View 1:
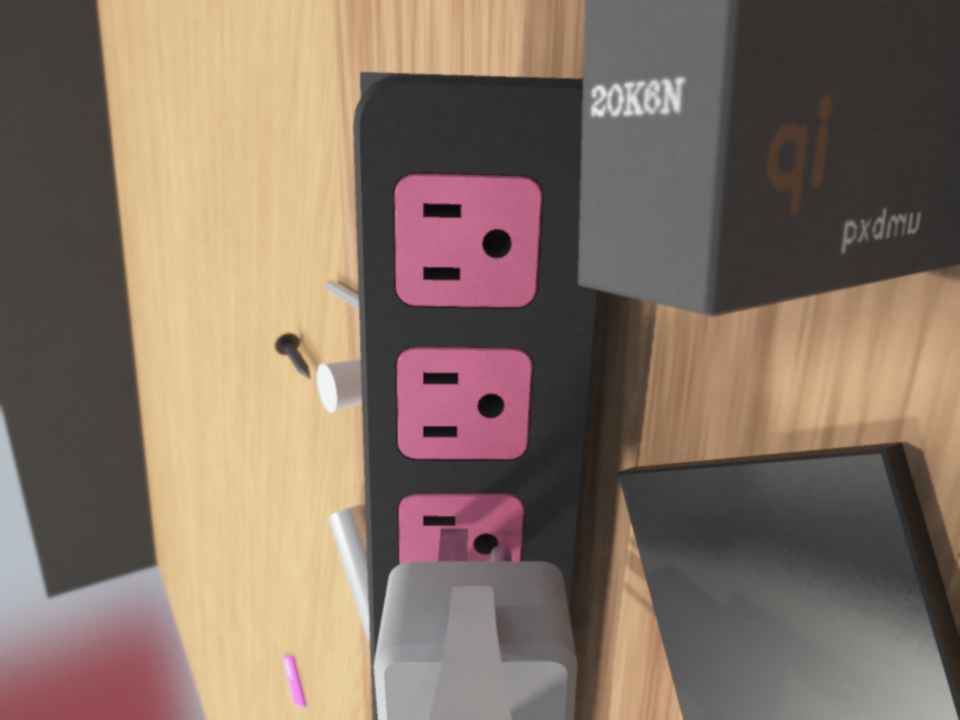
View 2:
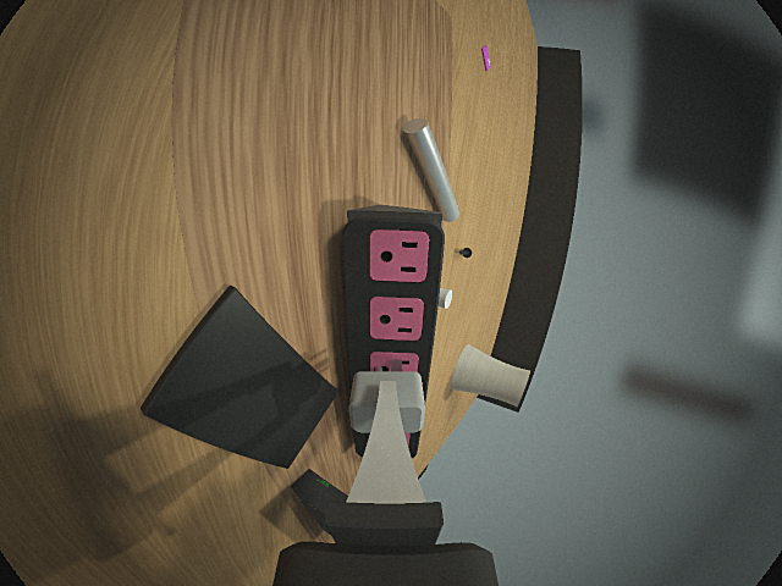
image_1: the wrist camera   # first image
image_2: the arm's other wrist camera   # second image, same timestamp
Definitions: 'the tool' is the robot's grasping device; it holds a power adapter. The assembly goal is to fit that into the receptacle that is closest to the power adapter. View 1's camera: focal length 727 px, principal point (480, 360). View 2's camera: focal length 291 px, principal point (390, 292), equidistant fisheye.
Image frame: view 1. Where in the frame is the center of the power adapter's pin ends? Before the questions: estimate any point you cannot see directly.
(476, 552)
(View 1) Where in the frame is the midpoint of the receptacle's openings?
(460, 544)
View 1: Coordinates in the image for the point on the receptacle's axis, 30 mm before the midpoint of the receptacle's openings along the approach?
(463, 634)
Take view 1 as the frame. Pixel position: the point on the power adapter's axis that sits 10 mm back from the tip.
(476, 581)
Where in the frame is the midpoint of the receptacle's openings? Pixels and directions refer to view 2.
(393, 370)
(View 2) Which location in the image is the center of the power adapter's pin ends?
(387, 368)
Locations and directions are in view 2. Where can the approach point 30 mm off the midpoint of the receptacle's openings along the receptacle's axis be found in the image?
(392, 406)
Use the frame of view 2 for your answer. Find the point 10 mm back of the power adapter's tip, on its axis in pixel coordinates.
(387, 378)
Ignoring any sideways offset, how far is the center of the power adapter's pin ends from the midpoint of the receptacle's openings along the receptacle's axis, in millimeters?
0.7 mm
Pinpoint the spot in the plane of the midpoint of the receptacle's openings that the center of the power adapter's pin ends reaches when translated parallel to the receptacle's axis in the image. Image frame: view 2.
(387, 367)
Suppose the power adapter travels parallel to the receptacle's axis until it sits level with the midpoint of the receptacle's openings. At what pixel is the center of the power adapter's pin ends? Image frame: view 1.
(476, 550)
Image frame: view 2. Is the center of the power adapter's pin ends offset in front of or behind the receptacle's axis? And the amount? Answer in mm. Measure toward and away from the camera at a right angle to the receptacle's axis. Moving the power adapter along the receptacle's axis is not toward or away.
in front, 1.8 mm
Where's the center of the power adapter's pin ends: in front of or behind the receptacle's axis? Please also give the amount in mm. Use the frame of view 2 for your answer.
in front, 1.8 mm
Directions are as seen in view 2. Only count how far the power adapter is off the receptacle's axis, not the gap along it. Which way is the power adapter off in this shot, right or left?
It's off to the left.
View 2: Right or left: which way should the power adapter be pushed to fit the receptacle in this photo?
It should be pushed to the right.
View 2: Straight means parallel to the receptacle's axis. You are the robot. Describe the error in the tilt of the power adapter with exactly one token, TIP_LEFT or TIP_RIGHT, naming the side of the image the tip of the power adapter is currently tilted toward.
TIP_LEFT
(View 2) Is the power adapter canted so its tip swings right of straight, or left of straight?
Left
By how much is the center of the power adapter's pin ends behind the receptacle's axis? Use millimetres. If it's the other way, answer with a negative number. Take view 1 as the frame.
+2.1
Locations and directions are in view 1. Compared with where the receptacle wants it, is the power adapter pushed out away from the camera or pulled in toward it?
Pushed out
